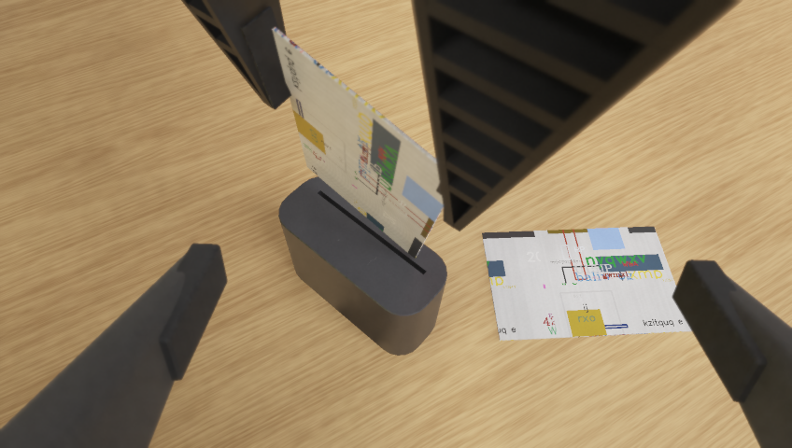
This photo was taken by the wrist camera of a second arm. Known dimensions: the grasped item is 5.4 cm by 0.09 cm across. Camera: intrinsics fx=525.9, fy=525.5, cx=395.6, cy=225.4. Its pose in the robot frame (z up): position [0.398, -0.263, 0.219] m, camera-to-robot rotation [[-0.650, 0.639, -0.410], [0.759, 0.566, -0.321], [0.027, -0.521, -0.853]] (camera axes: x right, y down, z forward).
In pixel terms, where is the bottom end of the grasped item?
[360, 211]
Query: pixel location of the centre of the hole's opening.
[369, 230]
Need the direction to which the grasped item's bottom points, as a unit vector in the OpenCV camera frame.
[-0.07, 0.25, 0.96]
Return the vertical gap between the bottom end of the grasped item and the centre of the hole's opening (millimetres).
7 mm
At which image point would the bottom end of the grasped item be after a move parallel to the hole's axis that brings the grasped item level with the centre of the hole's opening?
[361, 221]
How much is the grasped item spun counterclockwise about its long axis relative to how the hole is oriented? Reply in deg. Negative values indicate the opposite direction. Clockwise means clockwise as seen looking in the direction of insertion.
0.8
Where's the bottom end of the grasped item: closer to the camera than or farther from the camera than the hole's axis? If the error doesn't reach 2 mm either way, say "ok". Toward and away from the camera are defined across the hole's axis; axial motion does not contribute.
farther
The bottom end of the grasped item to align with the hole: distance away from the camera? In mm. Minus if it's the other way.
-4
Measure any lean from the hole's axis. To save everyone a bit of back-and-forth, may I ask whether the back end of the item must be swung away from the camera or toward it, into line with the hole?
Away
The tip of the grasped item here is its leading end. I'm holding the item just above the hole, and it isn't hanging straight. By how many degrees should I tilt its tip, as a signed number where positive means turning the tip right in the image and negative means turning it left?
1.5°
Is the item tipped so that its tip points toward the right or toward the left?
Its tip points toward the left.
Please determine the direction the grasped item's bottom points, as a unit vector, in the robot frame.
[-0.19, -0.22, -0.96]
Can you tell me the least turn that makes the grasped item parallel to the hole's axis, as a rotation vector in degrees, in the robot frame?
[13, -11, 0]
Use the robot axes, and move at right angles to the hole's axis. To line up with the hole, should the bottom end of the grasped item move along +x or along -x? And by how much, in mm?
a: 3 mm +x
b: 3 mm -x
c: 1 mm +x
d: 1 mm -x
c
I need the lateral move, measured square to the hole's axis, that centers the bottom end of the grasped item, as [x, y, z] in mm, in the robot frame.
[1.0, 5.2, 0.0]
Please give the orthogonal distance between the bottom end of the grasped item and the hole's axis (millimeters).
5 mm
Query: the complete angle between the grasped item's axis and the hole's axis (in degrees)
16.8 degrees
